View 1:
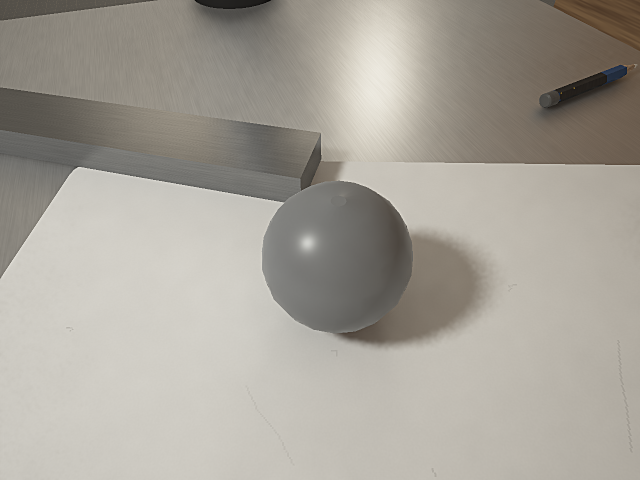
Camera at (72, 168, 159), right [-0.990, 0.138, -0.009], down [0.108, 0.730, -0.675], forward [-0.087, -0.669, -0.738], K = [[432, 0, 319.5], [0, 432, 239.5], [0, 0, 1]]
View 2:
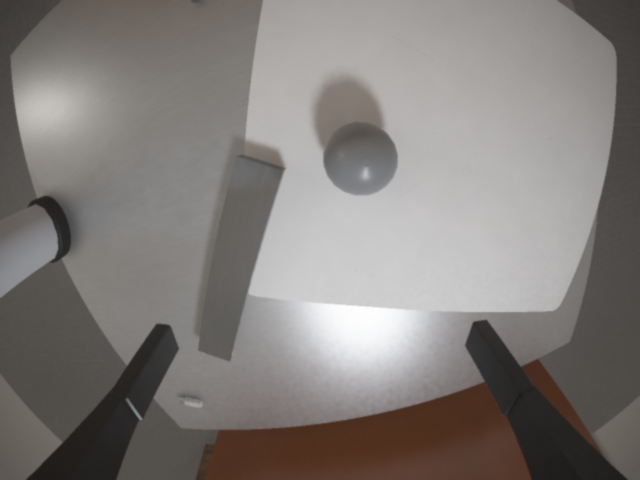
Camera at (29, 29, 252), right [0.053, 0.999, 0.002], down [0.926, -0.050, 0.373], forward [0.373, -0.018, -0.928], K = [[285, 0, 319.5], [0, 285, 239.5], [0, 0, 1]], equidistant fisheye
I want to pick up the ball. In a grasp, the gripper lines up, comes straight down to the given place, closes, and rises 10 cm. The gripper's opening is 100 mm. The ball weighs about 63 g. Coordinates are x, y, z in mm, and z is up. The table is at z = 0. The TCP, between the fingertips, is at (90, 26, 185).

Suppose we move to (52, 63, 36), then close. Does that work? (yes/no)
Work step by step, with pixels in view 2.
Open fingertips: (300, 160) and (427, 162)
Their height above the table: 36 mm
Way in: clear.
The fingers overlap it by 22 mm from their tips.
Width at the pads: 55 mm
Once gripped, the pads press on it about 10° from head-on.
Weight: about 63 g
Center of mass: (360, 158), 1 mm horizontally from the middle of where it's gripped
The pads can hold that.
Answer: yes
